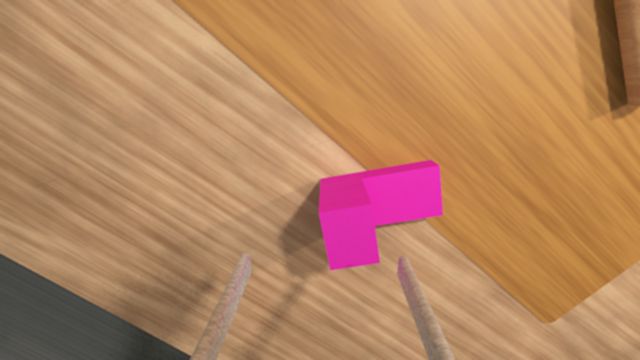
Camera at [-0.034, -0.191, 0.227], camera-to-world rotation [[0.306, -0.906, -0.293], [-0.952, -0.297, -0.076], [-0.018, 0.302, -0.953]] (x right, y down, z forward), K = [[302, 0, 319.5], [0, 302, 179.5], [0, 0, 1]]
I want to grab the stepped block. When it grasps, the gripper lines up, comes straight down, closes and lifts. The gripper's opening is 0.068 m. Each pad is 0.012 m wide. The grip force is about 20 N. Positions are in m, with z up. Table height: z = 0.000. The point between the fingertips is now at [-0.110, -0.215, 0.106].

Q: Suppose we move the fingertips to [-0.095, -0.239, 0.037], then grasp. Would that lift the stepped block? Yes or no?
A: Yes

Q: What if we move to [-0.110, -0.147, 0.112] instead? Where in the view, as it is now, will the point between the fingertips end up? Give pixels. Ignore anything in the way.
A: [172, 228]

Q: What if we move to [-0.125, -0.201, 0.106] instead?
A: [285, 282]
